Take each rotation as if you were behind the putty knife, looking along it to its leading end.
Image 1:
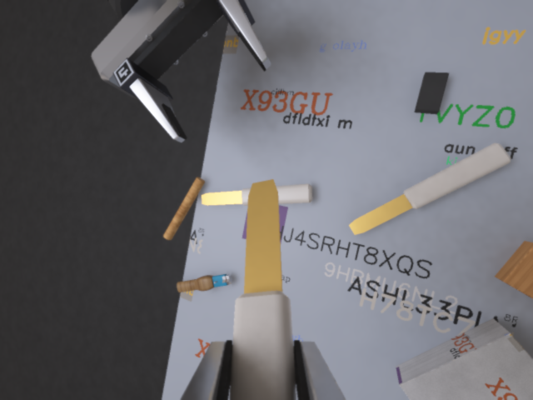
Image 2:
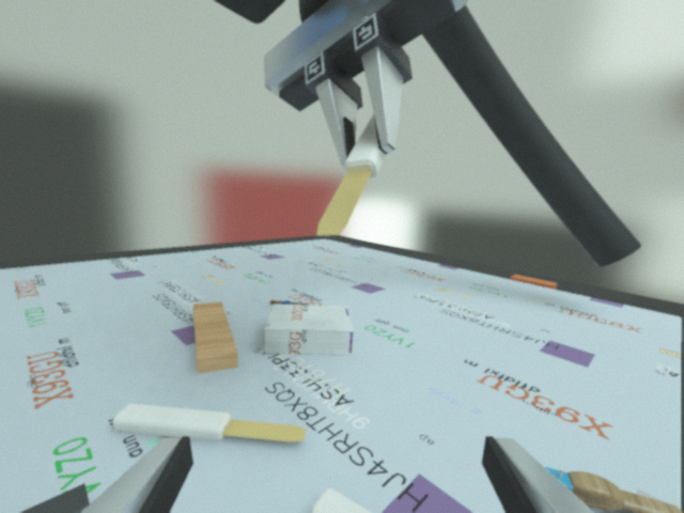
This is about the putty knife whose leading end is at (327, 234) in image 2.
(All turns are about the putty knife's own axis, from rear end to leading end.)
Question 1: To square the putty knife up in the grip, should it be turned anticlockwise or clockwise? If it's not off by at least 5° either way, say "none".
Clockwise
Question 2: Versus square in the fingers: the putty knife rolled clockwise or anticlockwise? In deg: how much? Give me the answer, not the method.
17° anticlockwise
